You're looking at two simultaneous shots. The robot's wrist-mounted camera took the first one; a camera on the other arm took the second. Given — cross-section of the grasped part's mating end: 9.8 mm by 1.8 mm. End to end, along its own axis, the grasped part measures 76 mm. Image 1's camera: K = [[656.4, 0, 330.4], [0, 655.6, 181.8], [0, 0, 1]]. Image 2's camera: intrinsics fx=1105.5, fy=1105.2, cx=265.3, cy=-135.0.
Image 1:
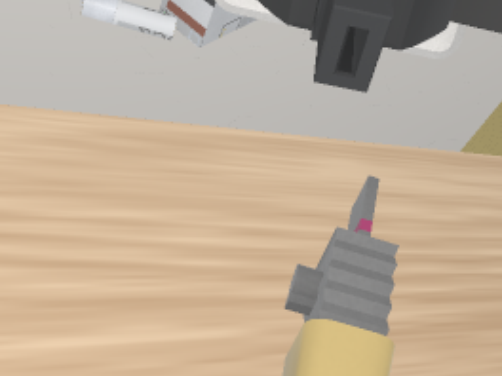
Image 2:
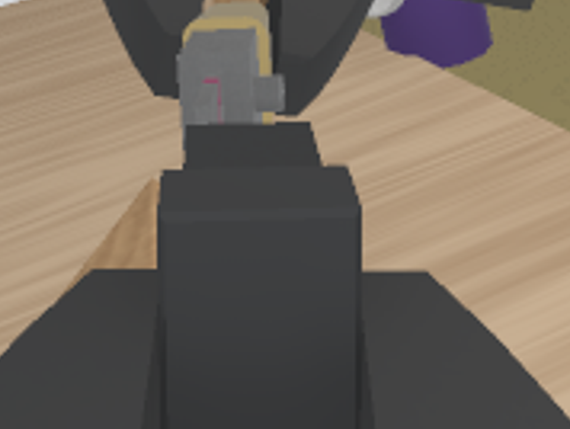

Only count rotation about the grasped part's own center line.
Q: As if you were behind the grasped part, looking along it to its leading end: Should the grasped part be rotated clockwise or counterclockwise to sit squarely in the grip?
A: Counterclockwise
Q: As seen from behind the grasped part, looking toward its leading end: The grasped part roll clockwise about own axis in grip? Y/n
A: Yes
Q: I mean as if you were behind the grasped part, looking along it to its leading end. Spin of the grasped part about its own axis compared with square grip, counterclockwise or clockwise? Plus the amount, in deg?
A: Clockwise, 14 degrees
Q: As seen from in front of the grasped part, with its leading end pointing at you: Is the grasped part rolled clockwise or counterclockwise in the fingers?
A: Counterclockwise
